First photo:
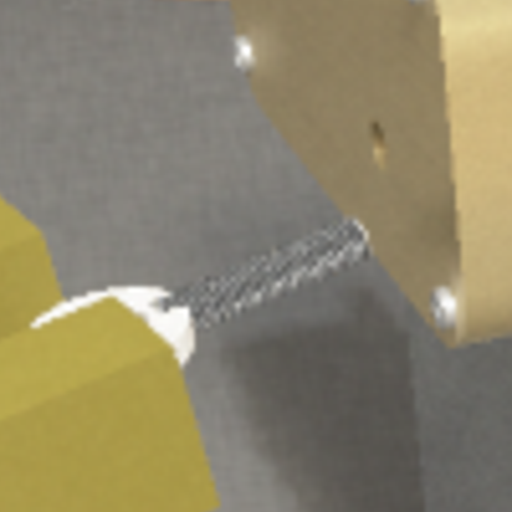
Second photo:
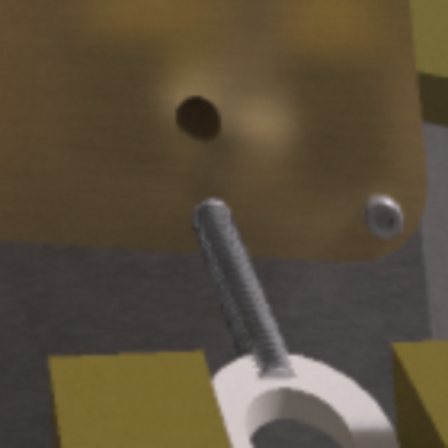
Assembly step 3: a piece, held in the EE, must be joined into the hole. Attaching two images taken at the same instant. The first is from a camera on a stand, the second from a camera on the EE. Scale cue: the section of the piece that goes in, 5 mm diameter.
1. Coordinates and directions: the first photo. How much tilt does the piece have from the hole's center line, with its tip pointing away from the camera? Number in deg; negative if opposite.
6

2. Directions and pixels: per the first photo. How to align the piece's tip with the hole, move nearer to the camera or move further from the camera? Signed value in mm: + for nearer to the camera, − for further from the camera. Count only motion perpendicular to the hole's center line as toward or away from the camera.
3.6

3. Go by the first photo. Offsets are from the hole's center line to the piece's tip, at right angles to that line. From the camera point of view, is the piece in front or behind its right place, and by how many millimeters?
Behind, 3.6 mm

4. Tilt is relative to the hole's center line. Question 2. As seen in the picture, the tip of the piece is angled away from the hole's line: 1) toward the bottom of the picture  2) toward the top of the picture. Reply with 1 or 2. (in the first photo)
2

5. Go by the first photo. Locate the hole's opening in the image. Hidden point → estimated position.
(379, 146)

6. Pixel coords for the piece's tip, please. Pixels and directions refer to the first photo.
(360, 237)

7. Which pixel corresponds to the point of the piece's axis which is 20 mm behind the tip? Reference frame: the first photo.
(187, 310)

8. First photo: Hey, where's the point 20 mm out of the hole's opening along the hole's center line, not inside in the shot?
(188, 181)

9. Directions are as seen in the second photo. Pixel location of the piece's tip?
(211, 219)

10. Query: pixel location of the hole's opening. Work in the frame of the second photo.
(198, 119)

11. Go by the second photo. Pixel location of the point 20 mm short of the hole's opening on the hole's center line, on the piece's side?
(214, 214)

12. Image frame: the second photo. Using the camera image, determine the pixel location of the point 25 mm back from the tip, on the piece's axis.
(285, 410)

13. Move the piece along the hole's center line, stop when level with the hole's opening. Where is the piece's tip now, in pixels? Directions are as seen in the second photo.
(209, 204)

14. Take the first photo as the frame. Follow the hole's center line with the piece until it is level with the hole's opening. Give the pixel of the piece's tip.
(389, 231)

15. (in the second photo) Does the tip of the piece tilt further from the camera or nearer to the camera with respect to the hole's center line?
nearer

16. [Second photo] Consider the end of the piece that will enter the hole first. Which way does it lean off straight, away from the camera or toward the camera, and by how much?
Toward the camera, 9°
